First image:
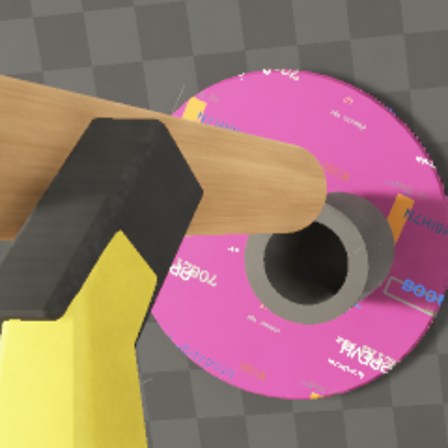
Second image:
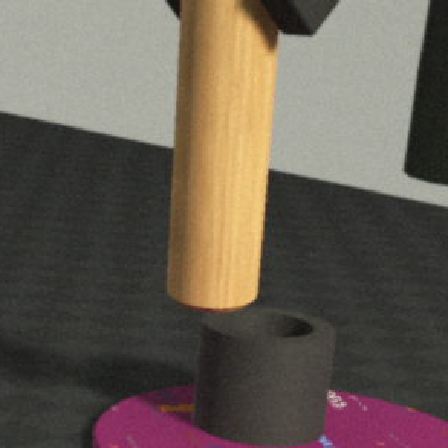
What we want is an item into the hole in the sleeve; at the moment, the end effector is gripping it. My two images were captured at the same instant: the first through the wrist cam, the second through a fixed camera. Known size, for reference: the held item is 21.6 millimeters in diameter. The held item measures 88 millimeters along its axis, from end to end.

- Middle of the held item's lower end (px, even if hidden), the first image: (289,188)
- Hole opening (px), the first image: (305,262)
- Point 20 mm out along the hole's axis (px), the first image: (271,278)
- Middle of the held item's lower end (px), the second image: (211,298)
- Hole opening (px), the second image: (268,324)
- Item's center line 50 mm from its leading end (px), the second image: (224,93)
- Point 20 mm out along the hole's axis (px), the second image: (277,246)
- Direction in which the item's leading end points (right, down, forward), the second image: [-0.01, 0.90, 0.44]
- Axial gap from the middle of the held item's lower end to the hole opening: 9 mm
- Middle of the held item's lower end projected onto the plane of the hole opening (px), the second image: (207,333)
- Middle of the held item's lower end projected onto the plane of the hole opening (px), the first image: (303,186)
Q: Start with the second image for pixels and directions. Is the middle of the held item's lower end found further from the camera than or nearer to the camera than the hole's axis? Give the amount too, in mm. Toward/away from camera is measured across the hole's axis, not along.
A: Nearer, 14 mm
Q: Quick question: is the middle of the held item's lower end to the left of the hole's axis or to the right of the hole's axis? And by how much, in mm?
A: Left, 14 mm
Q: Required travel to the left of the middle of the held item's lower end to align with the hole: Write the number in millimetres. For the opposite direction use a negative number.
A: -14
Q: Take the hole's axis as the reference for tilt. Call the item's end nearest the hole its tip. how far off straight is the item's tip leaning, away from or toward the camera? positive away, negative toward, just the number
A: +8°
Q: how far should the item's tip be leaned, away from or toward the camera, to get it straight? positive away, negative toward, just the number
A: -8°
